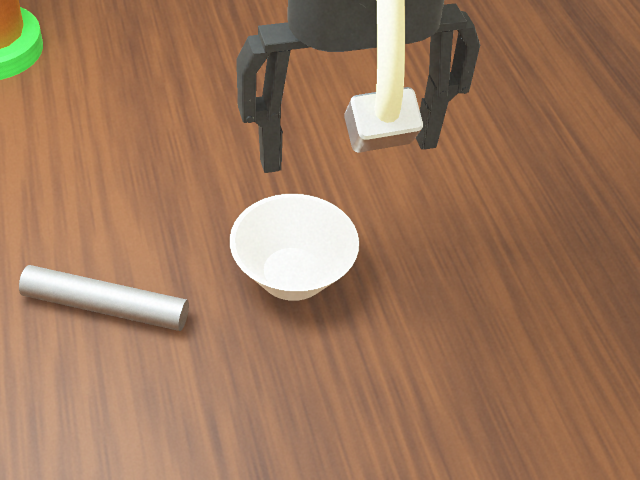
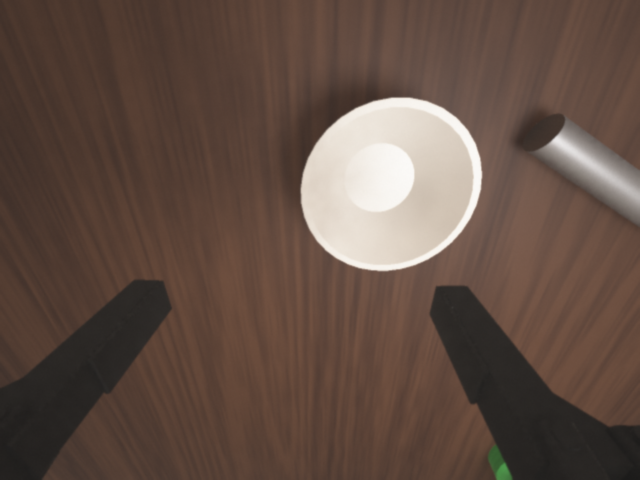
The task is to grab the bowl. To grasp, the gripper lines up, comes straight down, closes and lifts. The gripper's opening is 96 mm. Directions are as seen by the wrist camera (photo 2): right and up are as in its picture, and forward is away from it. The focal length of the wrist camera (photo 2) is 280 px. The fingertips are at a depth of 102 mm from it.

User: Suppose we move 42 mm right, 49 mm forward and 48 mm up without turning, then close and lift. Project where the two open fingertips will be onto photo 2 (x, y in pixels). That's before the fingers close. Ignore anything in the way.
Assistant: [295, 188] and [474, 190]

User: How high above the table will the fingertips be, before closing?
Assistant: 24 mm

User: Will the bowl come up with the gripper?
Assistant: Yes
